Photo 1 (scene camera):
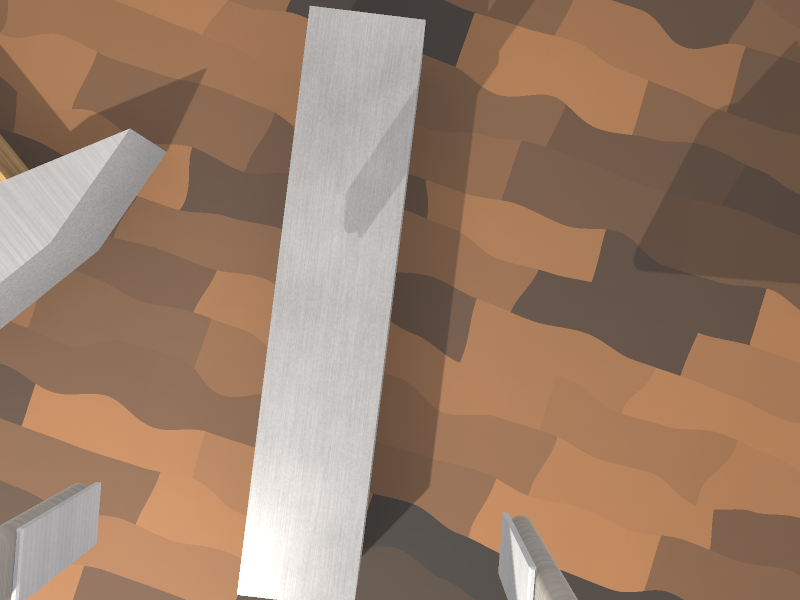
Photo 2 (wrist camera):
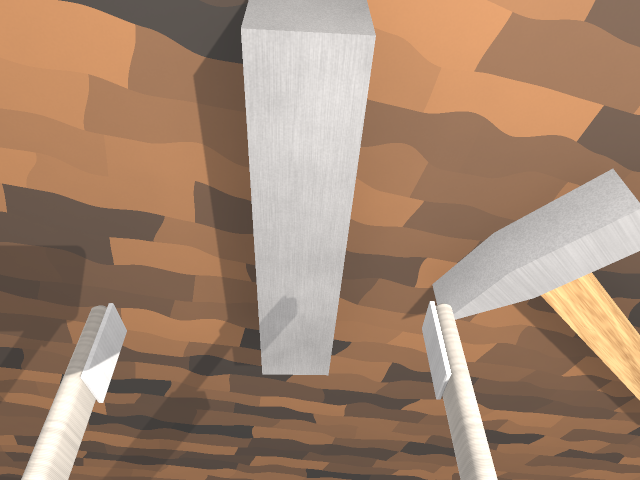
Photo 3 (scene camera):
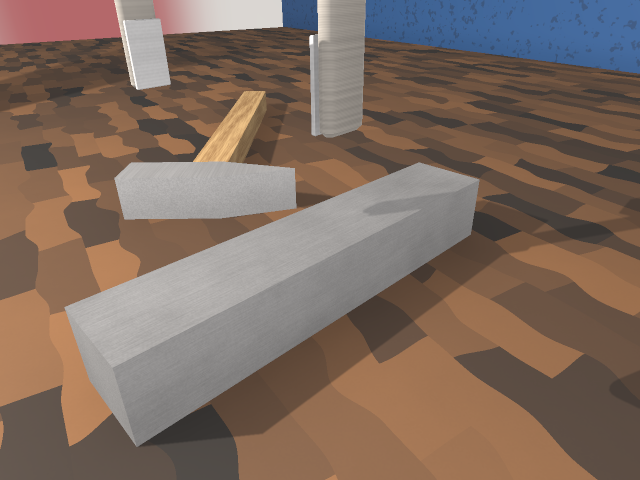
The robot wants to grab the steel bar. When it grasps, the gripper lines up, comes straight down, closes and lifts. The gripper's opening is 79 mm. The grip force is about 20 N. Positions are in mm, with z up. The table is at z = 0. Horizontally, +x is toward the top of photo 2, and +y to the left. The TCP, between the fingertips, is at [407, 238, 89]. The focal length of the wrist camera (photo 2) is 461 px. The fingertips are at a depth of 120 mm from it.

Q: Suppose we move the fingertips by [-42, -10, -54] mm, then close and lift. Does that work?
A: No.

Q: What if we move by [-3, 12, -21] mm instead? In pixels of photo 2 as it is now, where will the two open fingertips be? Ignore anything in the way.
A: [103, 264] and [370, 262]

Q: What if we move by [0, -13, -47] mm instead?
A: [202, 199] and [440, 199]

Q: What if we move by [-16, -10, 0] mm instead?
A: [174, 349] and [451, 347]

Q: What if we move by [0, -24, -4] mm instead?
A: [216, 303] and [513, 302]

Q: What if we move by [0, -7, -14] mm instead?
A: [161, 274] and [441, 272]

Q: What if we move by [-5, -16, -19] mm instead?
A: [199, 274] and [464, 273]

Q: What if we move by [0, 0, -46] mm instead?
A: [161, 202] and [401, 201]
